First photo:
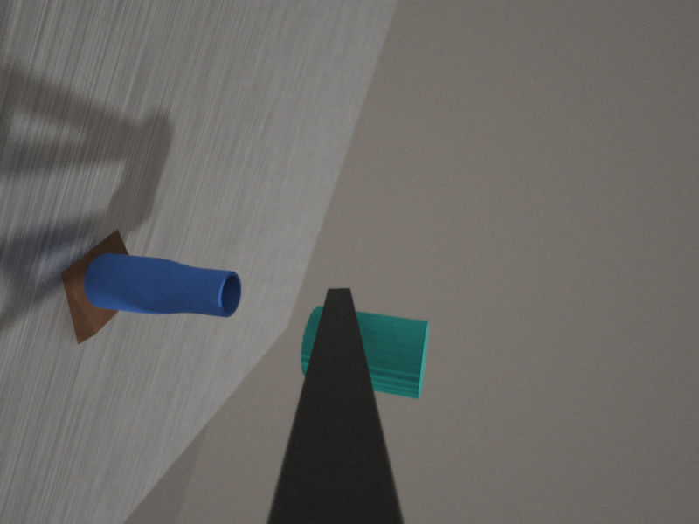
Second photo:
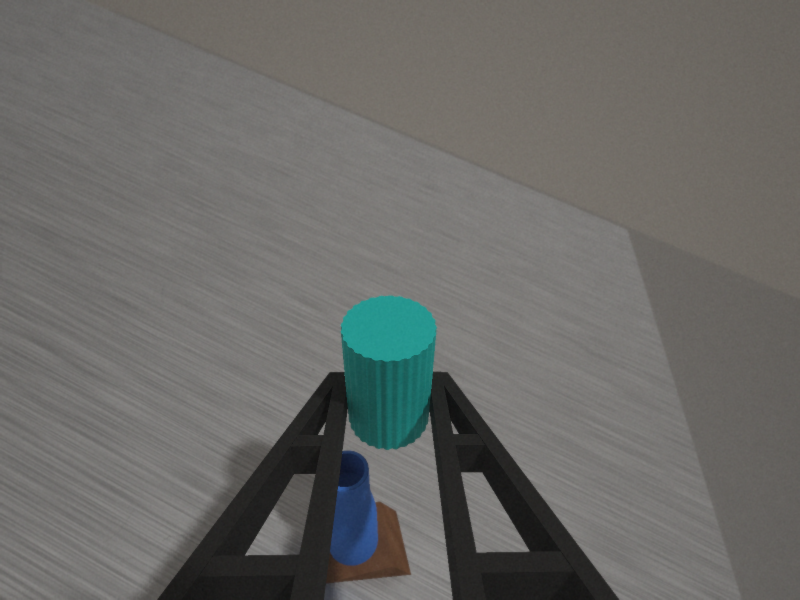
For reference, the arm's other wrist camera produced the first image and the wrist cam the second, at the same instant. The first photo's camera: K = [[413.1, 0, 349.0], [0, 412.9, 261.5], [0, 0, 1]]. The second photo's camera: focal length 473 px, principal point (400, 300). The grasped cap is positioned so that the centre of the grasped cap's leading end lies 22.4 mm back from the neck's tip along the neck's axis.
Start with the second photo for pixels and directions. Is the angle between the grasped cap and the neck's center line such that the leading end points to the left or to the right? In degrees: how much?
0°
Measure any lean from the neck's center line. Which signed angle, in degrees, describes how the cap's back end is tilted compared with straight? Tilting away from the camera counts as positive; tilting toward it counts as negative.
-3°
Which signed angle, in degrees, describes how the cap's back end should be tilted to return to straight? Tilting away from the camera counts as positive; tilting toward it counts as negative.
+3°
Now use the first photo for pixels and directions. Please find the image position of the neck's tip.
(231, 294)
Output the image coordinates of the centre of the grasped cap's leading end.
(314, 341)
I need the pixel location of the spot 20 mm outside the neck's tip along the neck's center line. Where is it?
(303, 302)
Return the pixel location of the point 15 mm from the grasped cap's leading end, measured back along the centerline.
(369, 350)
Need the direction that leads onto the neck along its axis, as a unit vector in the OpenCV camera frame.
[-0.98, -0.09, 0.20]
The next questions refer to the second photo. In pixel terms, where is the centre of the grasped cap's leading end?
(388, 414)
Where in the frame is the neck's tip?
(345, 469)
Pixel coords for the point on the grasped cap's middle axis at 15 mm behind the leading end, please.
(388, 372)
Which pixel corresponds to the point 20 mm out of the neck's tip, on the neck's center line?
(340, 421)
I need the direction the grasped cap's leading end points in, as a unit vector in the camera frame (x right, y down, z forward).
[-0.01, 0.76, 0.65]
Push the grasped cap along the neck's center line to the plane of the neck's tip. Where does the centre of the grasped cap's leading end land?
(389, 469)
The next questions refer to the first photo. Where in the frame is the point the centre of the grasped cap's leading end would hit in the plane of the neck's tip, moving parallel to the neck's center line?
(236, 331)
